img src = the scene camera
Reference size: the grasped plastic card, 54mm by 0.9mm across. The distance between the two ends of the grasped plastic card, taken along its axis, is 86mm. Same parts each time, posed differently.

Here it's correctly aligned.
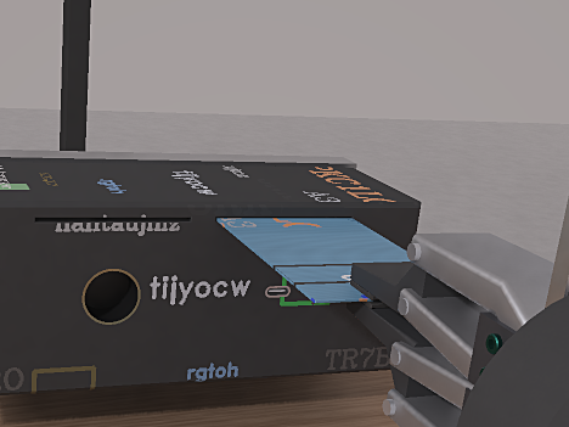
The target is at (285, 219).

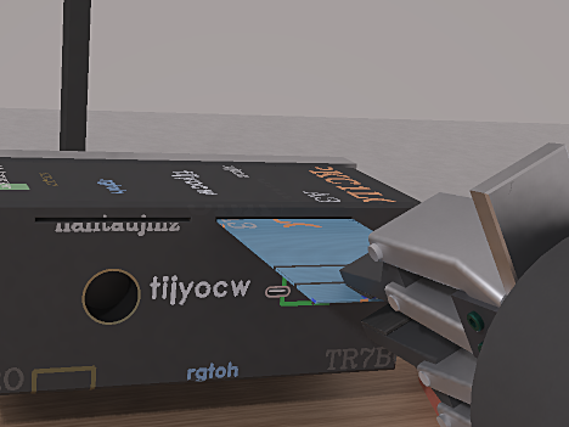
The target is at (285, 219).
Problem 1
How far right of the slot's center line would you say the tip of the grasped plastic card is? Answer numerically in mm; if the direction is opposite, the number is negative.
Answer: -0.2

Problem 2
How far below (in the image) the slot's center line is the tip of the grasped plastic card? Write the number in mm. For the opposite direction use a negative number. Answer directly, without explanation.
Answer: +0.1

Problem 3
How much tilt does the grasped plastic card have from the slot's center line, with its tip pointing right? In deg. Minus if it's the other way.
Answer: -0.1
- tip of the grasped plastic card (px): (286, 220)
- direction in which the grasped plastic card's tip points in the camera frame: [-0.35, -0.35, 0.87]

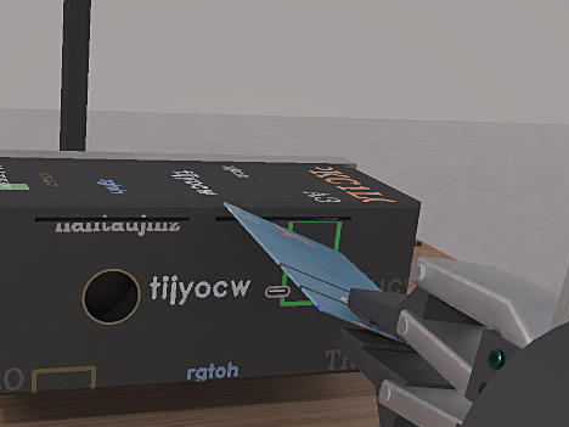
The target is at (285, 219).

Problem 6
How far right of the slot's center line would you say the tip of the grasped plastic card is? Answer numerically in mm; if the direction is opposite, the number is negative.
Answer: -1.0

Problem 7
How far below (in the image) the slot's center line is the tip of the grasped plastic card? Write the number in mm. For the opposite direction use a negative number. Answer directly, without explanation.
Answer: +3.4

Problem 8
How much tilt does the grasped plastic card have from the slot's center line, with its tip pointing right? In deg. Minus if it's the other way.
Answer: +0.6
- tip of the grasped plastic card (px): (284, 229)
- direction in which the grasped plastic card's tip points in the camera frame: [-0.33, -0.44, 0.83]

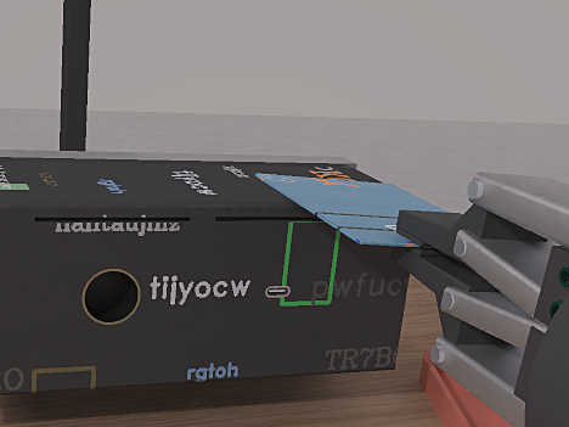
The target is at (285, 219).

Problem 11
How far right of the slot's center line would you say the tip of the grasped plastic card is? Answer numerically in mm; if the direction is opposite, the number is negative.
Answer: +12.2

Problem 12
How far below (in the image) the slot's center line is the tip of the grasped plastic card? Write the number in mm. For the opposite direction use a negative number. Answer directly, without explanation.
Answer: -15.3

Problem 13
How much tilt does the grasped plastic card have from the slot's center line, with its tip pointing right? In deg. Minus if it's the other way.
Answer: +1.3
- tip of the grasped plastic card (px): (324, 179)
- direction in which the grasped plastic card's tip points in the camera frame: [-0.32, -0.35, 0.88]

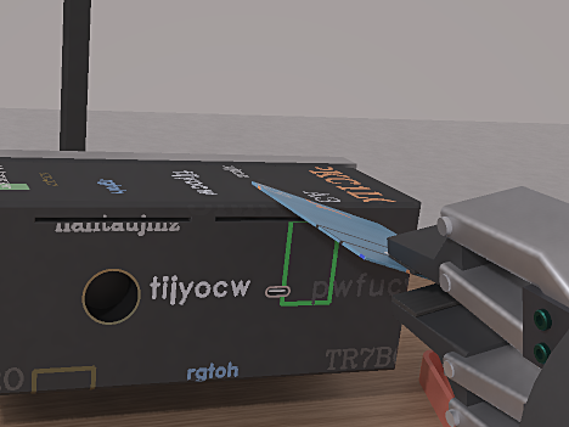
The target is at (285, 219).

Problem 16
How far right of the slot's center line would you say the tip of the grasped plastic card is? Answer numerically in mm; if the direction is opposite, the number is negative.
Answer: +7.2

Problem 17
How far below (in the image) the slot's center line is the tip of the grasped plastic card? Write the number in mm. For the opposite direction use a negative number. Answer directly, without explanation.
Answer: -7.9

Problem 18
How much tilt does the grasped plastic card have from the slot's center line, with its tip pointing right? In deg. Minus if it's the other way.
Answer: 0.0
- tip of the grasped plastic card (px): (317, 204)
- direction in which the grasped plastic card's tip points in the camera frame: [-0.35, -0.36, 0.87]

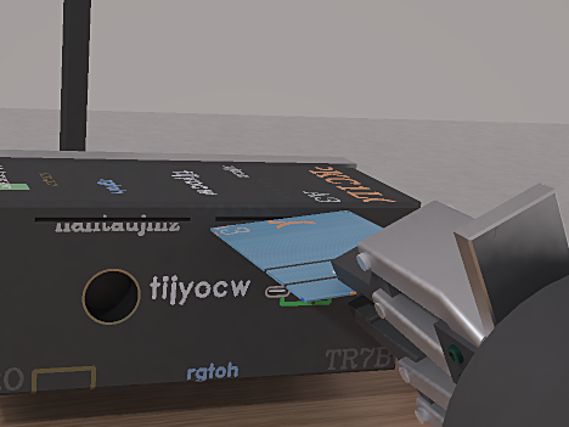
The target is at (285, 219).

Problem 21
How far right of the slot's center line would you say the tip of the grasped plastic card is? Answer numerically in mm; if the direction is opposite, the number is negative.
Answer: -2.5

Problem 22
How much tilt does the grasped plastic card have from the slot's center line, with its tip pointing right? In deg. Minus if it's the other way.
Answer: +0.5
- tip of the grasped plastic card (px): (280, 220)
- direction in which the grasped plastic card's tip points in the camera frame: [-0.34, -0.31, 0.89]

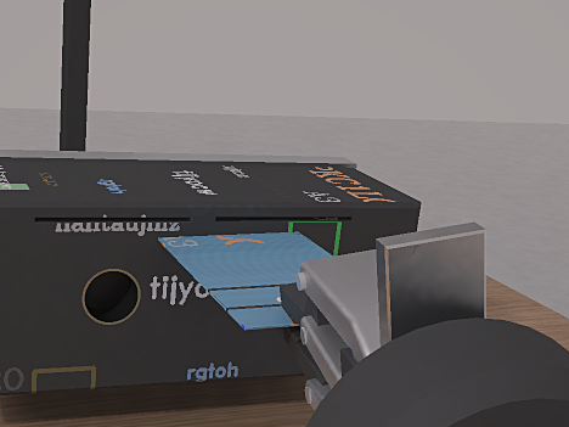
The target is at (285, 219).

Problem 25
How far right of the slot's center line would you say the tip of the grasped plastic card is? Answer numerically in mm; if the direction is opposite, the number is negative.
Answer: -21.9

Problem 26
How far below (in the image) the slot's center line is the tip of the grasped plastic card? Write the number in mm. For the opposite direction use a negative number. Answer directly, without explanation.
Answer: +3.8

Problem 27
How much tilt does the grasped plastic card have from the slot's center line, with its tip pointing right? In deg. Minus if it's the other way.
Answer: -0.5
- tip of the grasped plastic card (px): (230, 235)
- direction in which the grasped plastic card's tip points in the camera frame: [-0.35, -0.36, 0.86]

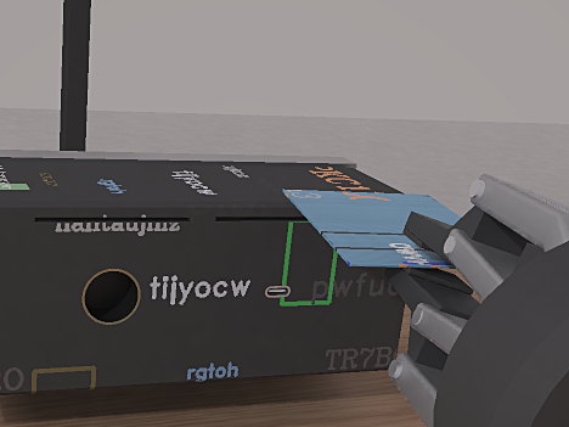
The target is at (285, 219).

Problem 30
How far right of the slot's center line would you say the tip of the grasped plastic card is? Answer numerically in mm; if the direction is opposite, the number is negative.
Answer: +20.9

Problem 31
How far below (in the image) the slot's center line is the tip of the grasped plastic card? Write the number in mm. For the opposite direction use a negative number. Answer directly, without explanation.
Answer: -11.6

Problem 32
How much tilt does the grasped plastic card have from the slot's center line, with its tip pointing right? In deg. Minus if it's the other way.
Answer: +10.1
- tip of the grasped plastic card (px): (356, 193)
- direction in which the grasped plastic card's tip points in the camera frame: [-0.18, -0.35, 0.92]
